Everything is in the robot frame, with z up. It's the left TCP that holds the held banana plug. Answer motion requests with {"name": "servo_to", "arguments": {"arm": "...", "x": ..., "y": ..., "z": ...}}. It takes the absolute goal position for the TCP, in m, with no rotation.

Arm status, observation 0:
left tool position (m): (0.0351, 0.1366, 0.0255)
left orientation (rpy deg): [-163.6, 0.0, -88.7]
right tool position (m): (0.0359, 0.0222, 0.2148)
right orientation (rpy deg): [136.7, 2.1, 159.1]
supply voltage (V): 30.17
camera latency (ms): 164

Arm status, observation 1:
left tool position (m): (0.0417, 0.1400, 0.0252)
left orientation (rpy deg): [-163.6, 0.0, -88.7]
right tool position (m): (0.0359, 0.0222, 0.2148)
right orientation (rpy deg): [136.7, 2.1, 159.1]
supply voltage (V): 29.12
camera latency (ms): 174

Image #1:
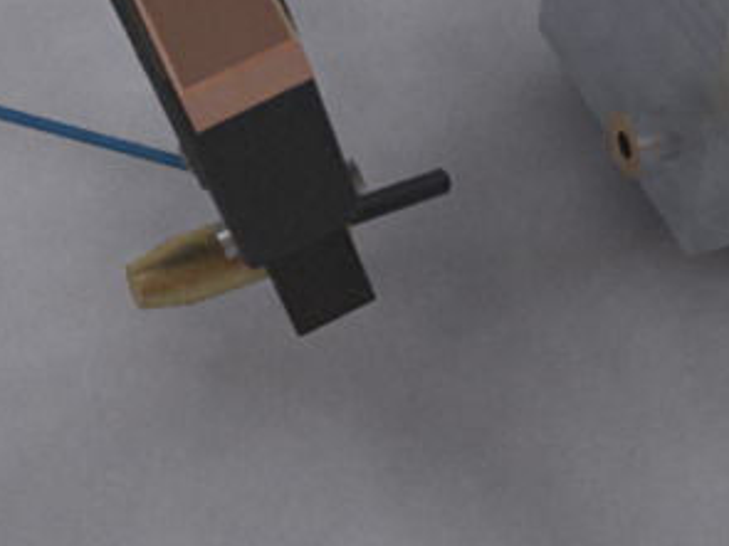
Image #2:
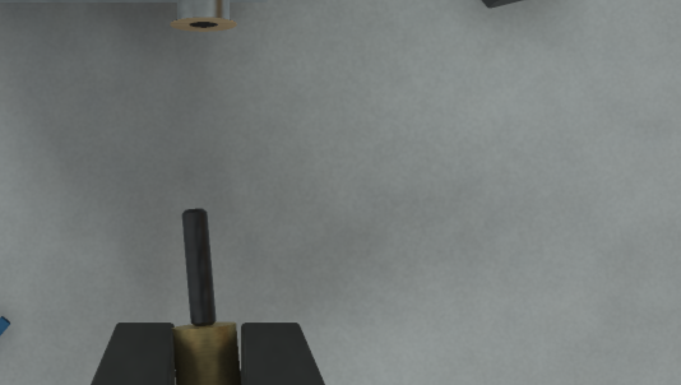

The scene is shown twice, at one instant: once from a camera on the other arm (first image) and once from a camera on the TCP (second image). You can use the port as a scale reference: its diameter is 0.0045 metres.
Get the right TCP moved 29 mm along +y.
{"name": "servo_to", "arguments": {"arm": "right", "x": 0.0359, "y": 0.0512, "z": 0.2148}}
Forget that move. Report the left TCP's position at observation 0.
(0.0351, 0.1366, 0.0255)
